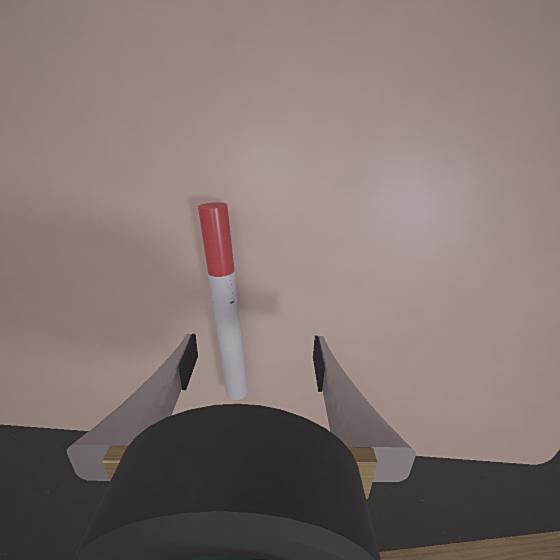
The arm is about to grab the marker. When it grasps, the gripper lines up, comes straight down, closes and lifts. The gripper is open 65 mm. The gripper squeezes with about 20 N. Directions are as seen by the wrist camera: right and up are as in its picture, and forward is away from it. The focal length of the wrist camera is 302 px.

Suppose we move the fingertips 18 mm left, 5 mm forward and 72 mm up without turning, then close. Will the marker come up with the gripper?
Yes

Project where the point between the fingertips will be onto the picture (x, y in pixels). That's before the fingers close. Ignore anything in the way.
(225, 219)

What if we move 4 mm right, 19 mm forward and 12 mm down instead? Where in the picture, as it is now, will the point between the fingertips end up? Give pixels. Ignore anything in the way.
(264, 357)

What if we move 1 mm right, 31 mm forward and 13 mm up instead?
(260, 315)
